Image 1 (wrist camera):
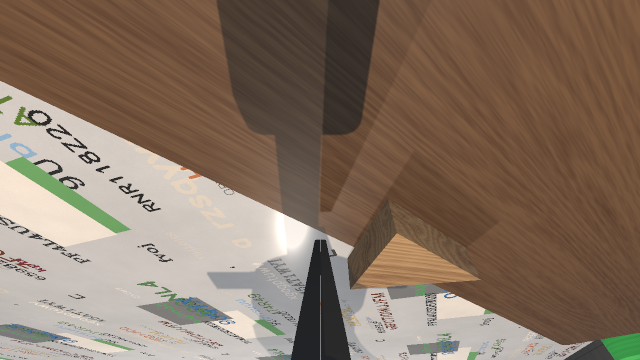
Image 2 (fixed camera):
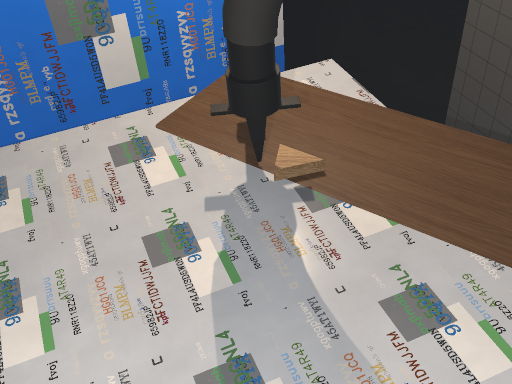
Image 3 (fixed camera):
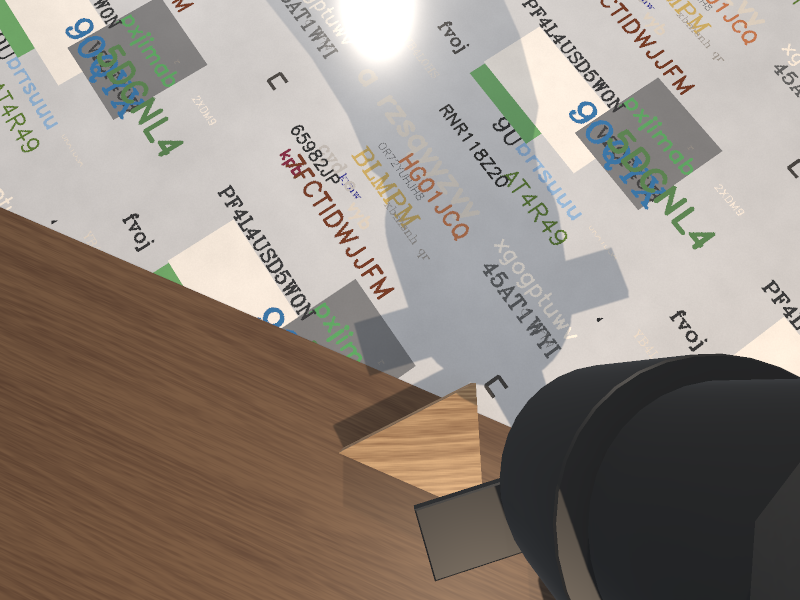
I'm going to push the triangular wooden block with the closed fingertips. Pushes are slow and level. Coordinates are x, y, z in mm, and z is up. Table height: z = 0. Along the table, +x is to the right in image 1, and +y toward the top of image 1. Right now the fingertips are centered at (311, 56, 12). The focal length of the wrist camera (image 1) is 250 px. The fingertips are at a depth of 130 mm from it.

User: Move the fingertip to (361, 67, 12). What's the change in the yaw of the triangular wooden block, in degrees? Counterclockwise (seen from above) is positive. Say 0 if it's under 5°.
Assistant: -36

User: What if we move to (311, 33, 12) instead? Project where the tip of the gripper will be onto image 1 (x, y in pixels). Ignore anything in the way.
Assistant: (320, 265)

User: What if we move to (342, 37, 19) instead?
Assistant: (376, 273)

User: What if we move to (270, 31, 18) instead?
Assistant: (249, 277)

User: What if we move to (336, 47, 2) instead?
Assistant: (363, 236)

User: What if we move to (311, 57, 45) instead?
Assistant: (320, 311)
